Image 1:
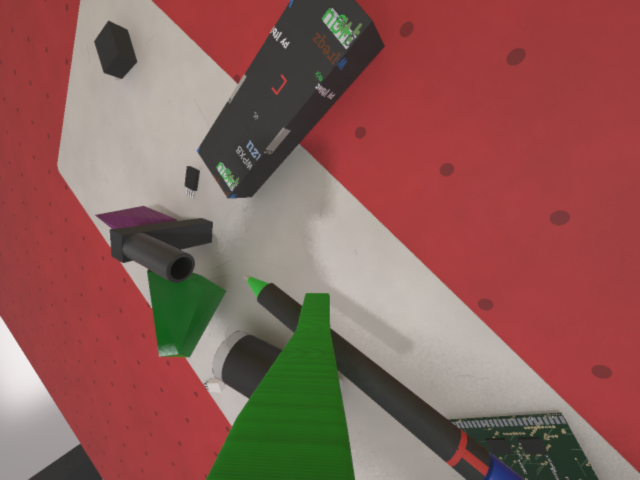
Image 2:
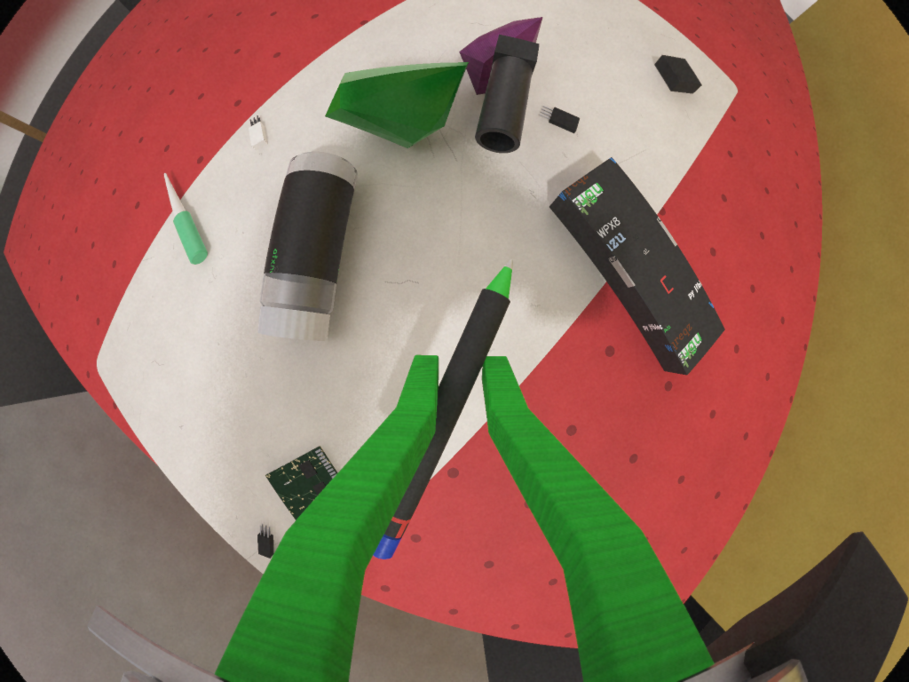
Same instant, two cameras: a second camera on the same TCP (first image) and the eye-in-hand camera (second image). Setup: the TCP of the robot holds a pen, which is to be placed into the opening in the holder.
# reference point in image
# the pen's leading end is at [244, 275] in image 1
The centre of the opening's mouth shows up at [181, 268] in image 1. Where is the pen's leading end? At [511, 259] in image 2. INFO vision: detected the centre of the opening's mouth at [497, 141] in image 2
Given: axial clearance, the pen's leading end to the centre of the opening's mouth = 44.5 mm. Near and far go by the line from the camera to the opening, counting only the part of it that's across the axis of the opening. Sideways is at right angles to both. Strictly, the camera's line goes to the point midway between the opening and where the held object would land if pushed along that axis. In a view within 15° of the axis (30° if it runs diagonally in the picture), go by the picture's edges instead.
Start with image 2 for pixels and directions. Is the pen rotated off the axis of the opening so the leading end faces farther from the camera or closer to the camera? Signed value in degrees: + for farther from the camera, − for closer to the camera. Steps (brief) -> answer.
If it were straight, the pen would be seen about 76° from end-on
It's seen about 70° from end-on
Its tail end leans 76 - 70 = 6° closer to the camera, so its leading end points farther from the camera
=> 6

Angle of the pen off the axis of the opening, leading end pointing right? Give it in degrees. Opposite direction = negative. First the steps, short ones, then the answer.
Leading end at [511, 259]
50 mm back along its center line: [449, 399]
If it were straight, that would be at [481, 408]
The difference has a component of 32.5 px left
At about 3.1 px/mm, that's 32.5 / 3.1 = 10.5 mm
Its tail end leans asin(10.5 / 50) = 12° that way, so its leading end points right
=> 12

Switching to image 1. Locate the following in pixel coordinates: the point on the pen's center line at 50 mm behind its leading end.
[335, 349]

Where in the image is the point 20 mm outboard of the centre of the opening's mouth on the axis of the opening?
[207, 281]

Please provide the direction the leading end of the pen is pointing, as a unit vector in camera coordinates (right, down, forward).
[-0.78, -0.49, 0.40]

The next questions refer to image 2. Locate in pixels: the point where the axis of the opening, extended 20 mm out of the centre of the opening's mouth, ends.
[487, 187]

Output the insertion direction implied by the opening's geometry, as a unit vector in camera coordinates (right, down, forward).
[0.20, -0.98, -0.01]

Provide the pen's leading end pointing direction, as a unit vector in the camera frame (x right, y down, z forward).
[0.41, -0.91, 0.06]

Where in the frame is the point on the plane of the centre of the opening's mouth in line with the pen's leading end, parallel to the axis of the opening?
[531, 148]

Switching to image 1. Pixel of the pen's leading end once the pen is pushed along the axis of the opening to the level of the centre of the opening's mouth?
[180, 246]
